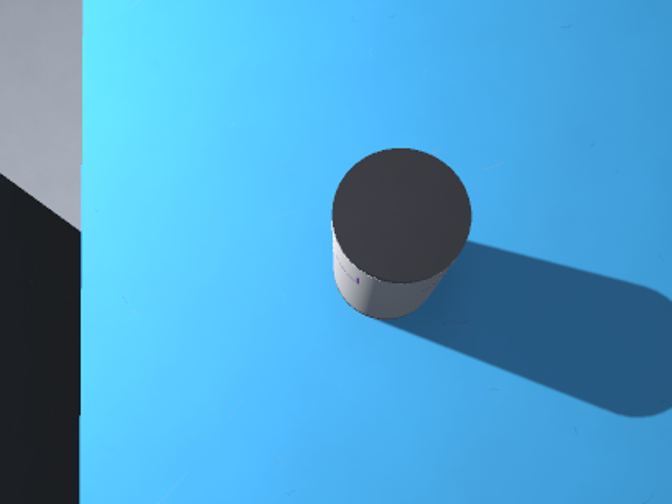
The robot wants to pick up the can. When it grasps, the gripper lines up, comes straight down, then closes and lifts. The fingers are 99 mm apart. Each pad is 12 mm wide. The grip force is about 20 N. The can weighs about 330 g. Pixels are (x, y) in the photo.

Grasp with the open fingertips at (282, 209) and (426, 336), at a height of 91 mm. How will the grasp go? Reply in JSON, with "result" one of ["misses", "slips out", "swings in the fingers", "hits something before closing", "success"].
{"result": "slips out"}
